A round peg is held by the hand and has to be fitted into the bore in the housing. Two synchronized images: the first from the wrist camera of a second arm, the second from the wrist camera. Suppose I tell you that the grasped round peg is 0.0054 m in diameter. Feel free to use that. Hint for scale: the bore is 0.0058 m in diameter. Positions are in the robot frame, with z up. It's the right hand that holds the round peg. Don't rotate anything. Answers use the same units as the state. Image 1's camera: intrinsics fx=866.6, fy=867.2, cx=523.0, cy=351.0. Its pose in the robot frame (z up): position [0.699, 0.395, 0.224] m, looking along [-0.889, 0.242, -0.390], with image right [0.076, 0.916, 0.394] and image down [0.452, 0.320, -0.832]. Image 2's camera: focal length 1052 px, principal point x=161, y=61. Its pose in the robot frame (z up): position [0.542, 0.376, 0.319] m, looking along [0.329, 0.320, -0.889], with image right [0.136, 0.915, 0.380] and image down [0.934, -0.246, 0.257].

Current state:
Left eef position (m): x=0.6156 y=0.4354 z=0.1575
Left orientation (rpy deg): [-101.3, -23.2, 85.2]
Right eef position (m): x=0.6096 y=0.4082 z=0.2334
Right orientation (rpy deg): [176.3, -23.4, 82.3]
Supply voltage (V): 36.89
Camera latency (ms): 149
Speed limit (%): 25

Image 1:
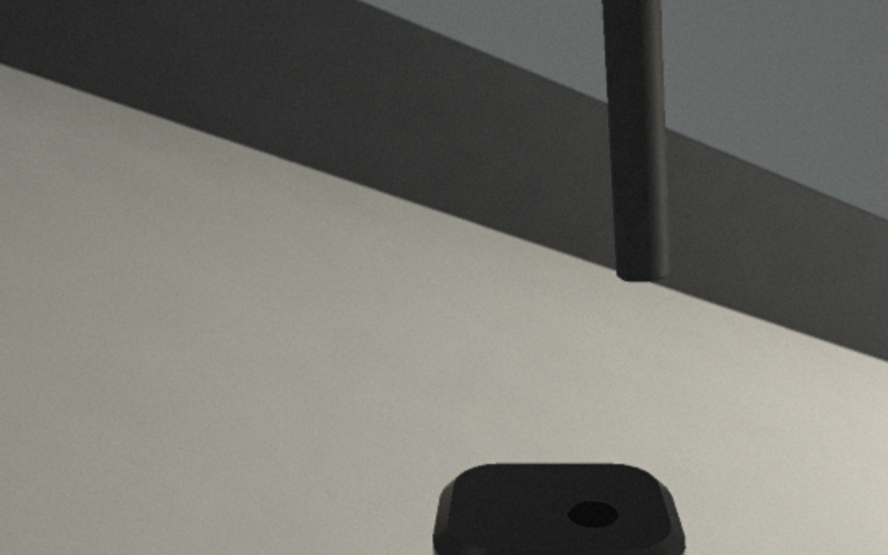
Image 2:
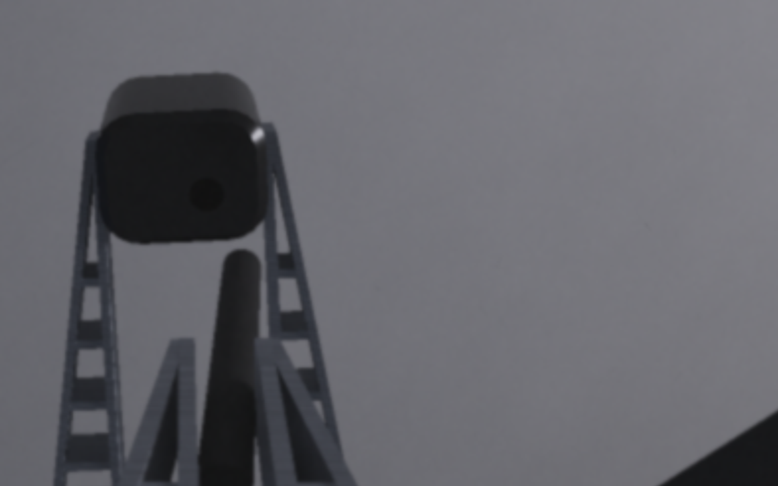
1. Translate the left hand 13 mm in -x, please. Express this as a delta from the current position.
x=-0.0130 y=0.0000 z=0.0000
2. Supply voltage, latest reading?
36.89 V
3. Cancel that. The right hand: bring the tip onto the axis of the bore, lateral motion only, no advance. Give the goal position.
x=0.6088 y=0.4043 z=0.2317
